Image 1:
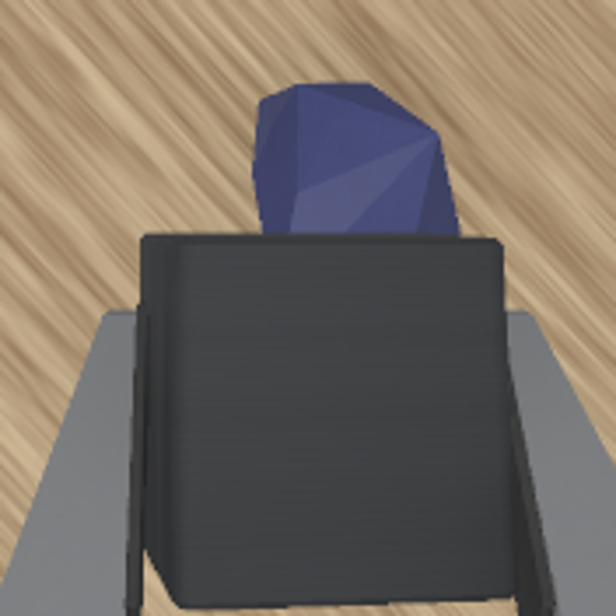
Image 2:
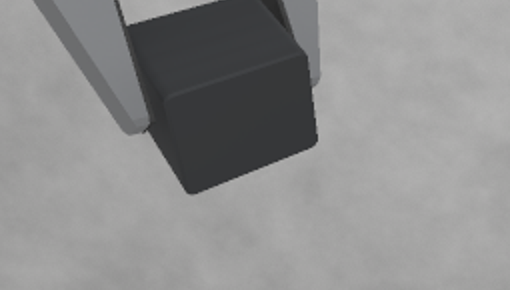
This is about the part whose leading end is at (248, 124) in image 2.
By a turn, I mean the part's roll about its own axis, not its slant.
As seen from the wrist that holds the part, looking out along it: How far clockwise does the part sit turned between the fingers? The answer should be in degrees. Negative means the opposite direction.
+8
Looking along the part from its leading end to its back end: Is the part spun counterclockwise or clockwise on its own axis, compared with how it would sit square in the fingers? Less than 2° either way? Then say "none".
Counterclockwise
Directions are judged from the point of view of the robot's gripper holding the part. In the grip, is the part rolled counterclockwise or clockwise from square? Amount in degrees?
Clockwise, 8°
